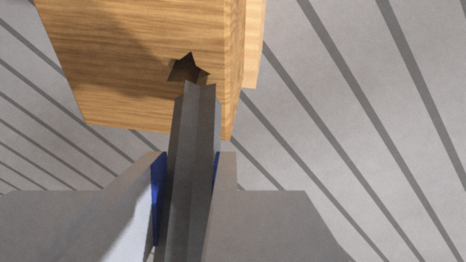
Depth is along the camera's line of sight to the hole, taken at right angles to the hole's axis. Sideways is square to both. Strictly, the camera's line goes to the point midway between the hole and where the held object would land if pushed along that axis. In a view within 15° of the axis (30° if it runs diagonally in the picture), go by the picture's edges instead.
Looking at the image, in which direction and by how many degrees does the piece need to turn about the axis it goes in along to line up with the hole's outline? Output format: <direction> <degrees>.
counterclockwise 27

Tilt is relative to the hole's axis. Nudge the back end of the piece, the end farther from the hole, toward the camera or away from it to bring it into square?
Toward the camera

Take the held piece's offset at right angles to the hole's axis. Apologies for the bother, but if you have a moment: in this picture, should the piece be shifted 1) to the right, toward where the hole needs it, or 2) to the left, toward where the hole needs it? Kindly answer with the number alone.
2

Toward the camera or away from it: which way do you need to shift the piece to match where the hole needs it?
Toward

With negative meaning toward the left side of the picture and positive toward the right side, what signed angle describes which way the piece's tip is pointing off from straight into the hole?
-10°

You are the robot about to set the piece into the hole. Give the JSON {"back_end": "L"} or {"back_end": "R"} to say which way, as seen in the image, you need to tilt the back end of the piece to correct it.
{"back_end": "L"}
